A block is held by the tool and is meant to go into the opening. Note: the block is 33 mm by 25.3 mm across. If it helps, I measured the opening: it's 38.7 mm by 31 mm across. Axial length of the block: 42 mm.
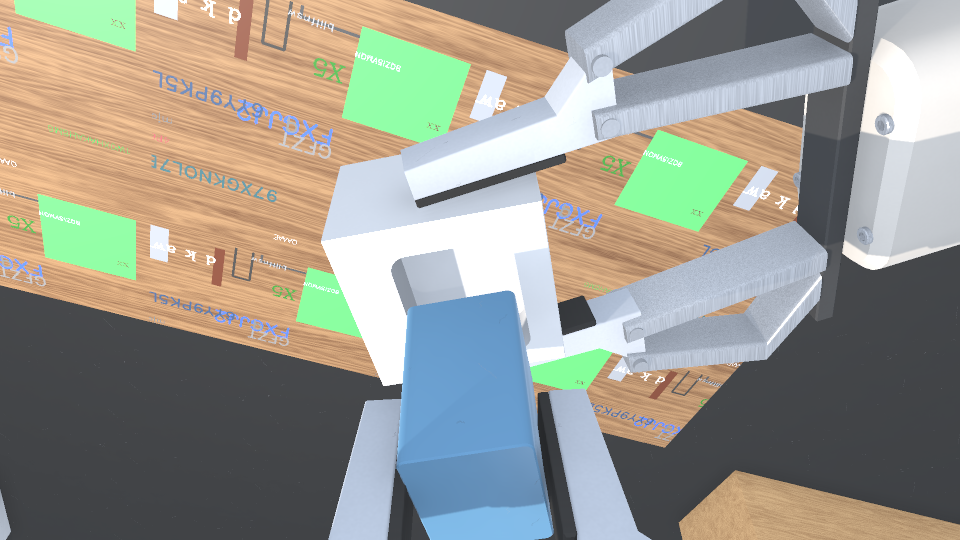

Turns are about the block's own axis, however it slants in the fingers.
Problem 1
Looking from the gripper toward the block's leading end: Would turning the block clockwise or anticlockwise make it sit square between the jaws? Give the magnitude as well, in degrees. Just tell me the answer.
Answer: clockwise, 9 degrees
